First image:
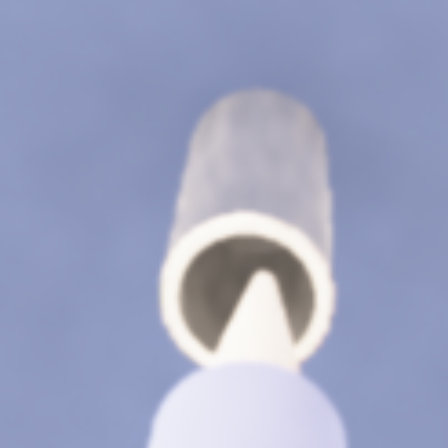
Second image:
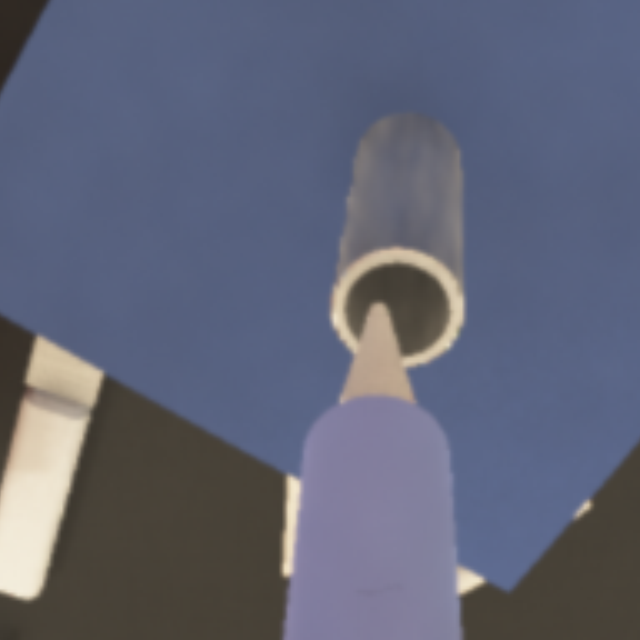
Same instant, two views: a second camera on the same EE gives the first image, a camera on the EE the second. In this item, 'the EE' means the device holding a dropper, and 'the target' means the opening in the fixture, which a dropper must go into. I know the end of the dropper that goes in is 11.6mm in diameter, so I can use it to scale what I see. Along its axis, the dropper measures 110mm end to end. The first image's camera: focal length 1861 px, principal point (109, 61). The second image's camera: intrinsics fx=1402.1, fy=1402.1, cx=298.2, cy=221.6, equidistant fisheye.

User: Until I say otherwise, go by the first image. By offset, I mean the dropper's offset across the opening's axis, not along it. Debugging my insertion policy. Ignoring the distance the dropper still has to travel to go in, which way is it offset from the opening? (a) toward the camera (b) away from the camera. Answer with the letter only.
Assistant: a

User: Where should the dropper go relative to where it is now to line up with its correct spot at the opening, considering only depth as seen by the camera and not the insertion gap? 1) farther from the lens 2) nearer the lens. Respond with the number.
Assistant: 1

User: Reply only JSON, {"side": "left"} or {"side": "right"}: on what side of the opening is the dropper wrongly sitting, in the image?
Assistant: {"side": "right"}

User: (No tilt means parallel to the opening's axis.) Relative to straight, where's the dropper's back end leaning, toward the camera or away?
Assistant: It's leaning away from the camera.

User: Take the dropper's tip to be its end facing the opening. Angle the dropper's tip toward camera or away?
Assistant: away

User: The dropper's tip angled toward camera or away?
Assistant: toward
